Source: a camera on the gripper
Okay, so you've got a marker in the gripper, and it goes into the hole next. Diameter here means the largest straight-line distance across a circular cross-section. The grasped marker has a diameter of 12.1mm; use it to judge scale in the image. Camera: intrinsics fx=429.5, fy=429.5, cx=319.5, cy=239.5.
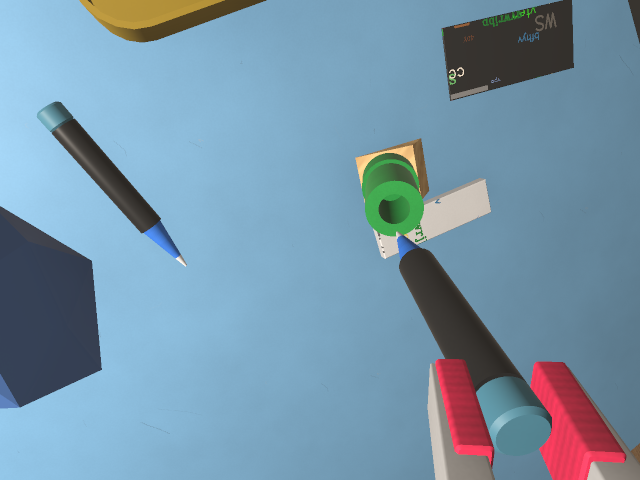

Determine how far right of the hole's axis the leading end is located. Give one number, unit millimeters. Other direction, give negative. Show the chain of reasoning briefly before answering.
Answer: Leading end at (397, 232), hole at (394, 209)
Gap along the axis ≈ 31.5 mm
Pushed straight in, it lands at (393, 208)
Its miss has a component of 0.9 px left
Scale that way ≈ 2.25 px/mm
Offset = 0.9 / 2.25 = 0.4 mm
Answer: -0.4

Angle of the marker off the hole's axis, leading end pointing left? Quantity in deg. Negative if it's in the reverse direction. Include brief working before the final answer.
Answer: Leading end at (397, 232)
50 mm back along its center line: (440, 301)
If it were straight, that would be at (408, 296)
The difference has a component of 30.5 px right
At about 3.69 px/mm, that's 30.5 / 3.69 = 8.3 mm
Its rear end leans asin(8.3 / 50) = 10° that way, so its leading end points left
Answer: +10

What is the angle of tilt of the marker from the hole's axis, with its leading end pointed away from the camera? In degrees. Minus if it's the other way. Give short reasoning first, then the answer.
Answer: Leading end at (397, 232)
50 mm back along its center line: (440, 301)
If it were straight, that would be at (408, 296)
The difference has a component of 11.4 px away from the camera
At about 3.17 px/mm, that's 11.4 / 3.17 = 3.6 mm
Its rear end leans asin(3.6 / 50) = 4° that way, so its leading end points toward the camera
Answer: -4

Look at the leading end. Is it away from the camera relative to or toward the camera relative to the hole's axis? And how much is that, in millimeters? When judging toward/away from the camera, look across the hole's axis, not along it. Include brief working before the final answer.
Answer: Leading end at (397, 232), hole at (394, 209)
Gap along the axis ≈ 31.5 mm
Pushed straight in, it lands at (393, 208)
Its miss has a component of 1.1 px toward the camera
Scale that way ≈ 2.11 px/mm
Offset = 1.1 / 2.11 = 0.5 mm
Answer: 0.5 mm toward
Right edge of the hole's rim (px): (409, 206)
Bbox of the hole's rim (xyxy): [378, 194, 410, 223]
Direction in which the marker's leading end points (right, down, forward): [-0.07, -0.40, 0.91]
